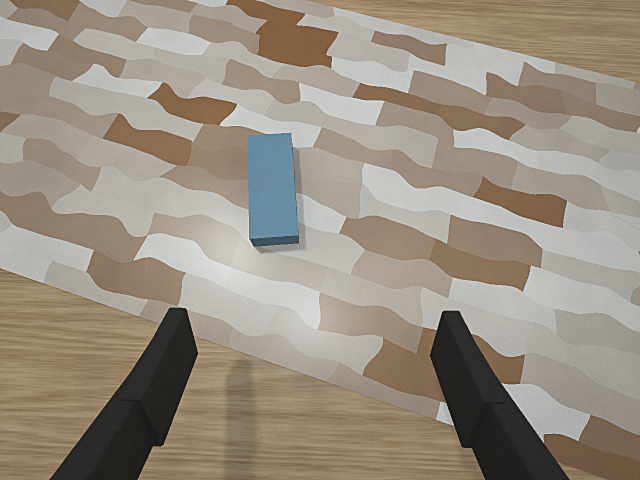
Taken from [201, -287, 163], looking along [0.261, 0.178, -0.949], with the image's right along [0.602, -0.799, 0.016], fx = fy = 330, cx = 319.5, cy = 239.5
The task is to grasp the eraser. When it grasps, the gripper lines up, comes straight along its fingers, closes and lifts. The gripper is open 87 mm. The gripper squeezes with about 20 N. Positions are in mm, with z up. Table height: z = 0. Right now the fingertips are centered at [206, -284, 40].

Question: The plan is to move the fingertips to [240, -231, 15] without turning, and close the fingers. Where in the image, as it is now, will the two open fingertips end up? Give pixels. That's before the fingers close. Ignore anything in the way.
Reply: [181, 206] and [360, 209]

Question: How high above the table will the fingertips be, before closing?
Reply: 15 mm

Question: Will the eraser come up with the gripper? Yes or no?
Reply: Yes
